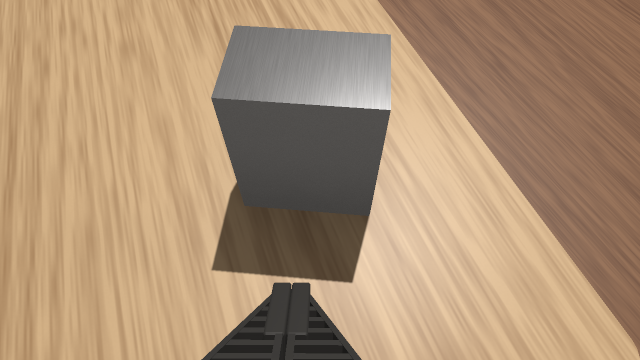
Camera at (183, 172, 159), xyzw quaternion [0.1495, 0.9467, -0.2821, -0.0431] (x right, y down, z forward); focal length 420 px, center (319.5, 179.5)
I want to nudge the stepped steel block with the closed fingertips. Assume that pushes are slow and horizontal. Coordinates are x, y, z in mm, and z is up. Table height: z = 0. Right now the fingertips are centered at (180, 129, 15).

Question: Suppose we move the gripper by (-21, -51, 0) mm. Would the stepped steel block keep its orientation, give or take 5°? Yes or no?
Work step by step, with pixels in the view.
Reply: The push goes from (292, 308) to (307, 174).
In the view, it goes mostly up.
The center of mass is at (312, 116). Projected to the push's height, it's at (313, 133).
The push's line passes through the center of mass.
Pushing up, through the center of mass, slides it with almost no turn.
Answer: Yes

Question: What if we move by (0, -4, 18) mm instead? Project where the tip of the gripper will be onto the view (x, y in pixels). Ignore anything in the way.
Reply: (285, 278)

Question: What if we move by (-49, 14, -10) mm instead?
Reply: (433, 310)
